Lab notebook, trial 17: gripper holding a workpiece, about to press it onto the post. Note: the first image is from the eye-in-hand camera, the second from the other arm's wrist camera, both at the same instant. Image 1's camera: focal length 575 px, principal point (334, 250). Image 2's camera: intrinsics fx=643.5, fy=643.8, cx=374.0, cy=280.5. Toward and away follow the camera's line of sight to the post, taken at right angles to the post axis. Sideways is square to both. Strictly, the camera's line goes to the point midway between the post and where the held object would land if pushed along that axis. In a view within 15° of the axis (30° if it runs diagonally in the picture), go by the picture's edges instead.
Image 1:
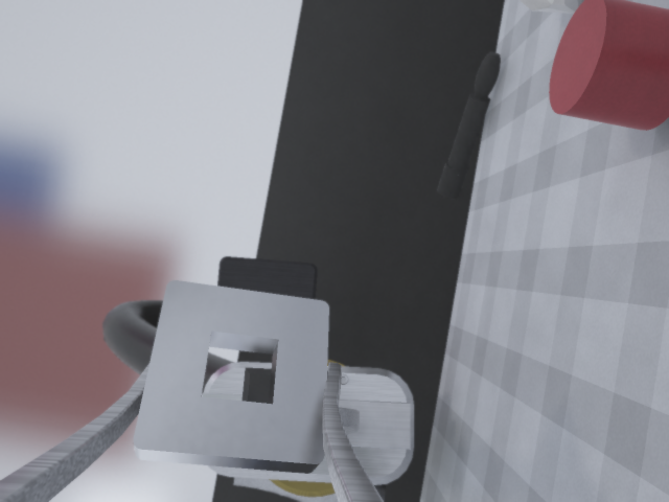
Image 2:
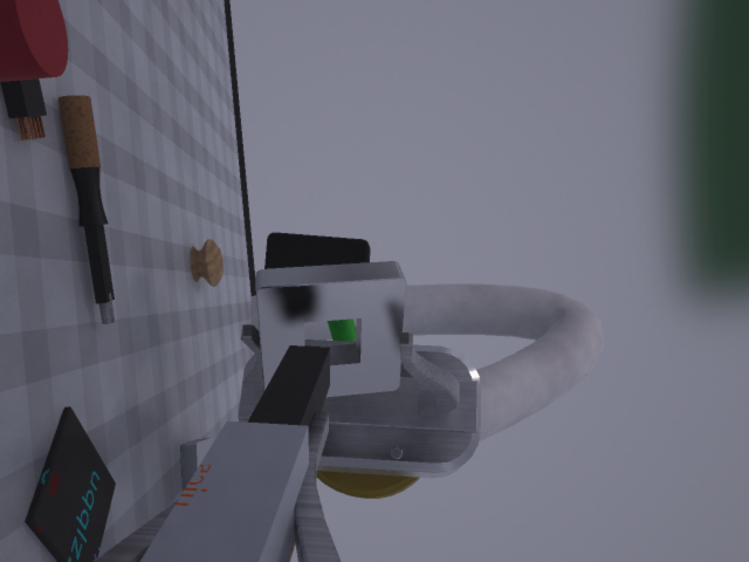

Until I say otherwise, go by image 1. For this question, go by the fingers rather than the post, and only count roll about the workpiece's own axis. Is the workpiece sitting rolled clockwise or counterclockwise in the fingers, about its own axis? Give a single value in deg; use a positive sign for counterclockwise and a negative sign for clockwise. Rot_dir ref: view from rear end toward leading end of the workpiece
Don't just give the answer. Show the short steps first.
Across its leading end, its midline runs from (151, 371) to (318, 390)
Square in the fingers, that would run from (152, 368) to (318, 392)
So it's rolled about 2° counterclockwise
=> 2

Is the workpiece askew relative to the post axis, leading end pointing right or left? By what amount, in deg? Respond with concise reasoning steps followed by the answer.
Leading end at (237, 381)
10 mm back along its center line: (242, 364)
If it were straight, that would be at (228, 376)
The difference has a component of 12.4 px right
At about 4.57 px/mm, that's 12.4 / 4.57 = 2.7 mm
Its rear end leans asin(2.7 / 10) = 16° that way, so its leading end points left
=> Left, 16°

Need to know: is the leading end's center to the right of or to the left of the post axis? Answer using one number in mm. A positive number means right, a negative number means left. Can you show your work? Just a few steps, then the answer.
Leading end at (237, 381), post at (261, 387)
Gap along the axis ≈ 12.8 mm
Pushed straight on, it lands at (247, 386)
Its miss has a component of 14.2 px left
Scale that way ≈ 3.92 px/mm
Offset = 14.2 / 3.92 = 3.6 mm
=> -3.6

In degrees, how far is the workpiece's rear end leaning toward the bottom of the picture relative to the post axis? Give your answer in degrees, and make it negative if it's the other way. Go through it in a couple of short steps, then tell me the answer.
Leading end at (237, 381)
10 mm back along its center line: (242, 364)
If it were straight, that would be at (228, 376)
The difference has a component of 11.7 px toward the top of the picture
At about 4.67 px/mm, that's 11.7 / 4.67 = 2.5 mm
Its rear end leans asin(2.5 / 10) = 14° that way, so its leading end points toward the bottom of the picture
=> -14
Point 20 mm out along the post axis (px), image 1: (247, 378)
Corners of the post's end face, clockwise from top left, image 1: (250, 373), (275, 375), (273, 401), (247, 400)
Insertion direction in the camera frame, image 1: [0.04, 0.32, 0.95]
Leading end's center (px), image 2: (333, 343)
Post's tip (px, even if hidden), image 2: (311, 362)
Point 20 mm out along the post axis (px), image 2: (324, 333)
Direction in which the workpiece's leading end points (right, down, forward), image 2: [0.18, 0.53, -0.83]
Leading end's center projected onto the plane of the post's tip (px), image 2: (325, 362)
